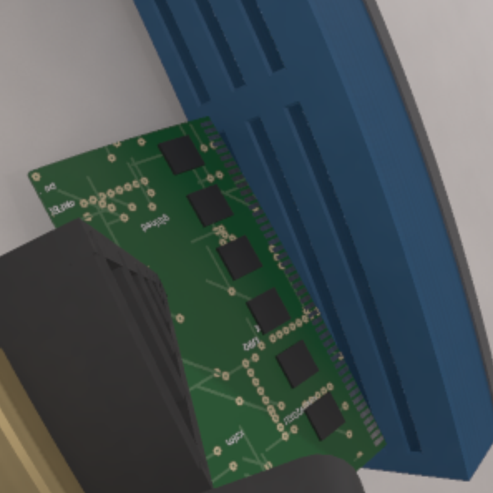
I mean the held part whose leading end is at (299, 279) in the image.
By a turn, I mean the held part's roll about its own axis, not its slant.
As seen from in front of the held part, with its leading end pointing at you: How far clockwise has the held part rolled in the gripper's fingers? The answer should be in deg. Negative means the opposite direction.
16

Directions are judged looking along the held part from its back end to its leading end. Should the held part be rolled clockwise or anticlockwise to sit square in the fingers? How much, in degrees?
16° clockwise

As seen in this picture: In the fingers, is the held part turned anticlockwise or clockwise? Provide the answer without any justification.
Anticlockwise

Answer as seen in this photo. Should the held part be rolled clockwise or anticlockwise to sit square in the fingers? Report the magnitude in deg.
16° clockwise
